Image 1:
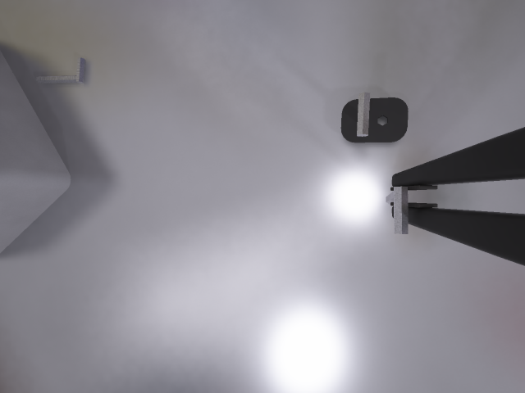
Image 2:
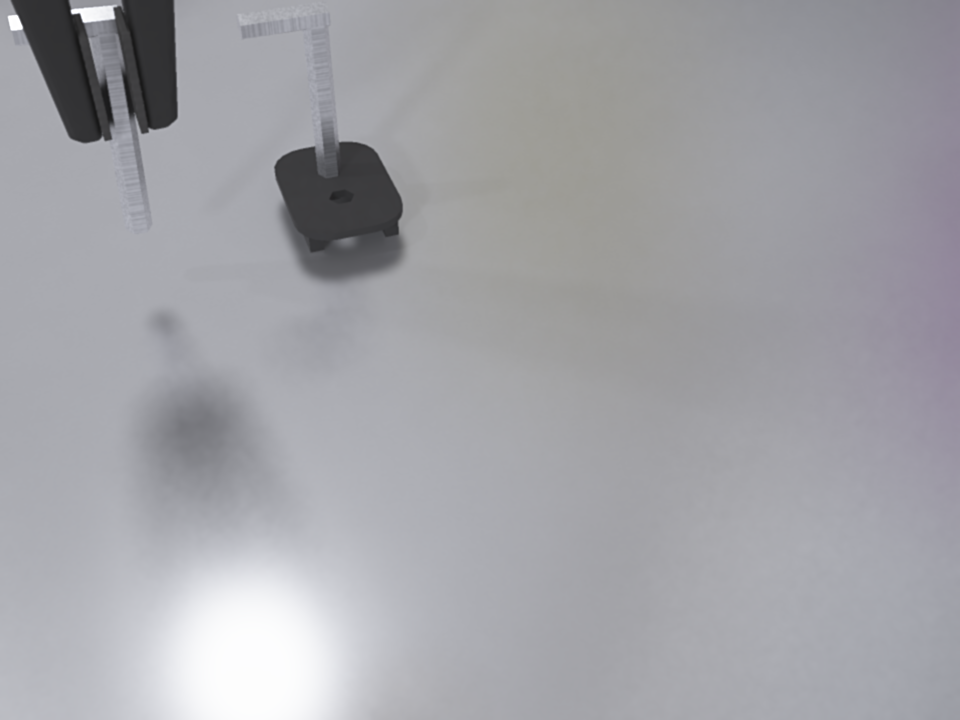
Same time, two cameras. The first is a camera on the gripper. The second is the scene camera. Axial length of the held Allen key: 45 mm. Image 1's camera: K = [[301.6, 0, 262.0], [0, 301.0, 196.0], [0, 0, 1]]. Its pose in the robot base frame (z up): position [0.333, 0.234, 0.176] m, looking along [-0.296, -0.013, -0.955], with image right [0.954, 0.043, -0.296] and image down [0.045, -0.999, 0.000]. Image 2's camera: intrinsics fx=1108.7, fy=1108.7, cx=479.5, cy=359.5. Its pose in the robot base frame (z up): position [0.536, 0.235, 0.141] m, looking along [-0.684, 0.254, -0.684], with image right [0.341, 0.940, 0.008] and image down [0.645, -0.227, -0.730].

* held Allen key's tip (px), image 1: [390, 199]
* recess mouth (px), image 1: [382, 120]
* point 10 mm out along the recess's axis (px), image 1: [384, 115]
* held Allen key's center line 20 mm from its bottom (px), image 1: [394, 197]
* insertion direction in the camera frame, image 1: [0.30, 0.00, 0.96]
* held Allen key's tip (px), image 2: [139, 227]
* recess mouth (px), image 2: [341, 196]
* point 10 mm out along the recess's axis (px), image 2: [337, 156]
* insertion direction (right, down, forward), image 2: [-0.01, 0.73, 0.68]
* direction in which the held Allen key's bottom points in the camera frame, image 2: [-0.06, 0.76, 0.65]
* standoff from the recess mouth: 5.6 mm
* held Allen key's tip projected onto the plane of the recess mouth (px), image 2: [144, 250]
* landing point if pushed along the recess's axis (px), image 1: [389, 199]
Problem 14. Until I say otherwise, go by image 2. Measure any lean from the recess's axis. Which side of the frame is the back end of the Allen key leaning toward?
Right
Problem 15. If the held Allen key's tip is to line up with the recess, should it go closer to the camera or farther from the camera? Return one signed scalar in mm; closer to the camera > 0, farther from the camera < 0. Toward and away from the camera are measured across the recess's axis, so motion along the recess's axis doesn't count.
-9.3
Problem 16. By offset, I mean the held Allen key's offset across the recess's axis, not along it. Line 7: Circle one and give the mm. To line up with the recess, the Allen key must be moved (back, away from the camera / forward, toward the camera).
Back, away from the camera, 9.3 mm
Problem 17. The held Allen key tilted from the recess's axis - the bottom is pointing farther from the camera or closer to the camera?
closer
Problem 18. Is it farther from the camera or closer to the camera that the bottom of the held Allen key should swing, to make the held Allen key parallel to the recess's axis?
farther
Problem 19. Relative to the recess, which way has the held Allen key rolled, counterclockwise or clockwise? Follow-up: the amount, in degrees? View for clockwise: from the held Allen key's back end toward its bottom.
2.6° counterclockwise
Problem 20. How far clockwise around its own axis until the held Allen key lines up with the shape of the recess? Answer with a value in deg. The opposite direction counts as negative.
2.6
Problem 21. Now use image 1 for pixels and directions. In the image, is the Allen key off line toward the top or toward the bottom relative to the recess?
Toward the bottom
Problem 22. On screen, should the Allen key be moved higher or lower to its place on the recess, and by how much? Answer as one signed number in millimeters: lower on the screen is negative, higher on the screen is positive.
+41.7 mm
